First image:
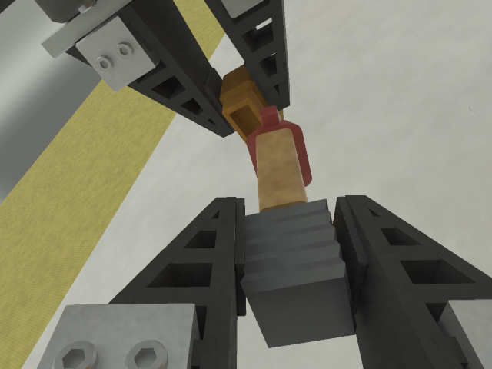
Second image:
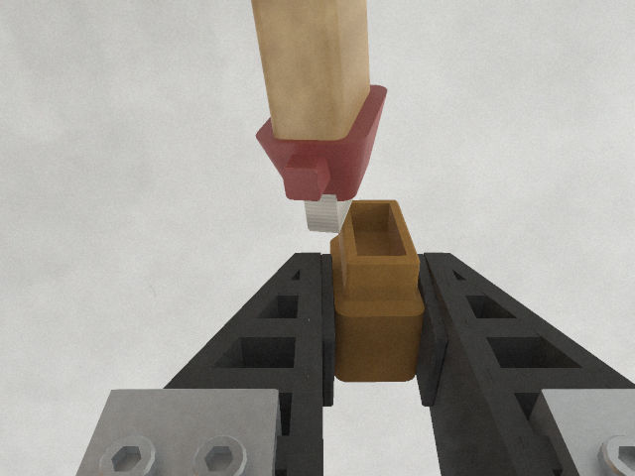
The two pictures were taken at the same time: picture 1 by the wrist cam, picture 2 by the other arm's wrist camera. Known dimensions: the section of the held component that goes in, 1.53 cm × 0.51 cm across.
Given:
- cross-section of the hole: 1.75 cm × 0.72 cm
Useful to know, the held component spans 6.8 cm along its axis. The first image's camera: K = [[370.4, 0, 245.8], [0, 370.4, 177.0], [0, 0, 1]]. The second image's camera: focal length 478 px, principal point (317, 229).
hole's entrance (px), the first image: (252, 128)
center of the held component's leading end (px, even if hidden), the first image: (276, 133)
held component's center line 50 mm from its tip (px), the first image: (292, 242)
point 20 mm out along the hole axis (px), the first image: (250, 169)
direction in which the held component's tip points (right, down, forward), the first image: [0.00, -0.57, 0.82]
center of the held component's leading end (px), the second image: (335, 207)
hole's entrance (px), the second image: (375, 226)
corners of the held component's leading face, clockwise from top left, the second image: (332, 185), (358, 186), (339, 233), (309, 231)
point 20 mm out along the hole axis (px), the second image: (383, 103)
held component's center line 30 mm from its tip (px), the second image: (316, 18)
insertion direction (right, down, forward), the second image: [0.00, 0.87, 0.49]
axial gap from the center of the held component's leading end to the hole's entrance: 1.2 mm
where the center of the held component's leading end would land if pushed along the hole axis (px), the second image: (335, 213)
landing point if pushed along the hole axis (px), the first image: (276, 131)
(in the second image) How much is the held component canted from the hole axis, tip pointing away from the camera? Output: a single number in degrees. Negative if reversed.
+6
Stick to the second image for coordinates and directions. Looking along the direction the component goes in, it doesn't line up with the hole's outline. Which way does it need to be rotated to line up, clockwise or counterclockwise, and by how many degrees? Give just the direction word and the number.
counterclockwise 17
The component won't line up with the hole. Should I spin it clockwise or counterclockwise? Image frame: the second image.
Spin it 17° counterclockwise.
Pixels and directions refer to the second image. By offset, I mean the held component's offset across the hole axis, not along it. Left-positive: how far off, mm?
6.7 mm
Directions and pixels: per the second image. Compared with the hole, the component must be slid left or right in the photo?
Right
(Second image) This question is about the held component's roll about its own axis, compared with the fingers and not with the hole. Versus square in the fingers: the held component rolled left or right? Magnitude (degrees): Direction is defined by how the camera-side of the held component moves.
right, 15°
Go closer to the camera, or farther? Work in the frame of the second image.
Closer.
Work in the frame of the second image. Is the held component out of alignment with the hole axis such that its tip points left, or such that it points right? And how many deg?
right, 5°
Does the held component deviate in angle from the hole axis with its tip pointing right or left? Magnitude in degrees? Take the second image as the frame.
right, 5°
